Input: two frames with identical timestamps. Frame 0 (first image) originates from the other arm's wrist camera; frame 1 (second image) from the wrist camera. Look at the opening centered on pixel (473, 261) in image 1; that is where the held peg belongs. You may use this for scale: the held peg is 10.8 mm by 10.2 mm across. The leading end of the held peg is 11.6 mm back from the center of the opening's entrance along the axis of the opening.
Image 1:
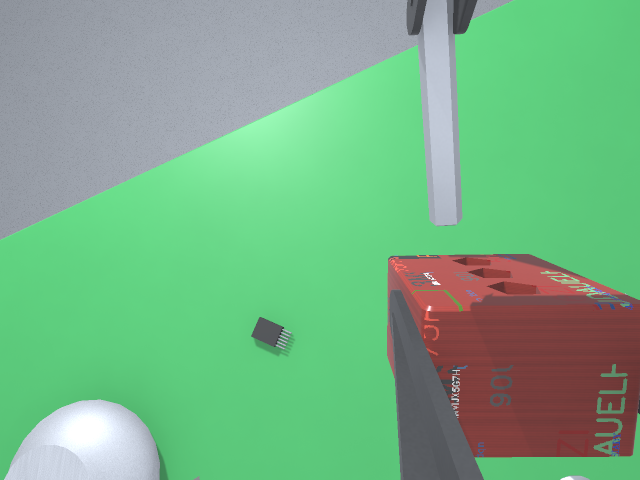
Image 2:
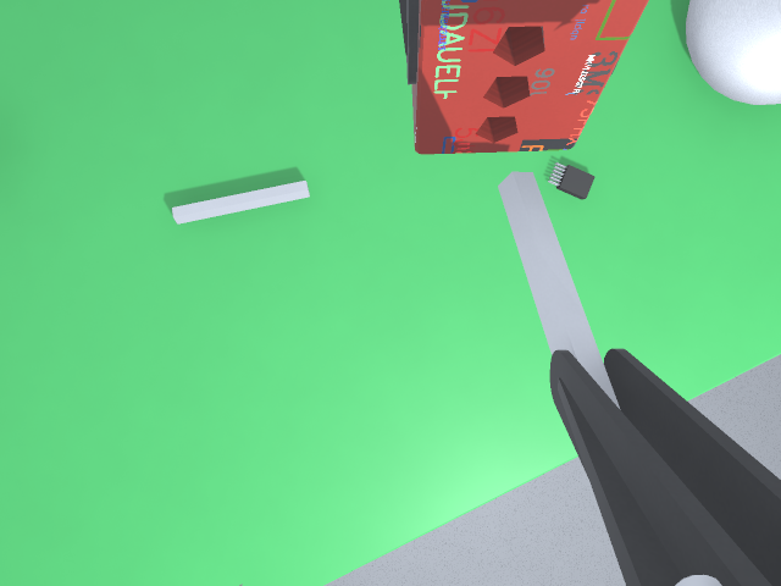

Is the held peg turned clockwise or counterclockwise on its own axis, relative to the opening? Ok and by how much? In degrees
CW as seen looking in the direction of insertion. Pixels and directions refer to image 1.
Clockwise, 14 deg

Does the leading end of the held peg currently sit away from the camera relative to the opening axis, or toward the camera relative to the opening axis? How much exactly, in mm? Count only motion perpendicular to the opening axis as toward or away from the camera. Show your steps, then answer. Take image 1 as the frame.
Image 1: tip at (446, 221), opening at (473, 261)
Image 2: tip at (516, 181), opening at (497, 128)
Let g be the gap along the axis, d the offset away from image 1's camera, and s the offset to the right in image 1
s ≈ -8.8 mm
In image 1 it looks 12.9 mm out along the axis: 0.98 g + 0.2 d + 0.01 s = 12.9
In image 2 it looks 3.6 mm across the axis (right is positive): -0.51 d - 0.86 s = 3.6
Solving: g = 11.7 mm, d = 7.8 mm
So: Away, 7.8 mm

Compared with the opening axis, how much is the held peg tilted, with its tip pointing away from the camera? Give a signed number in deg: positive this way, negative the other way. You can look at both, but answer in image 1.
11
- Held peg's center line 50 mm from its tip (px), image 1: (437, 63)
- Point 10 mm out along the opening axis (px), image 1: (474, 230)
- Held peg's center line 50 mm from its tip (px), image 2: (567, 331)
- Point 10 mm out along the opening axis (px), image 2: (501, 158)
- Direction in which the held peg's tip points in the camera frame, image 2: [-0.14, -0.86, 0.49]
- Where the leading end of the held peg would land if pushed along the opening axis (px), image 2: (512, 149)
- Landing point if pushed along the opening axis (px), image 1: (445, 255)

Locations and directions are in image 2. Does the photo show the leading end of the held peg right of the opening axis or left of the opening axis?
Right

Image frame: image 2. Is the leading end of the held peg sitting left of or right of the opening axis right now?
Right
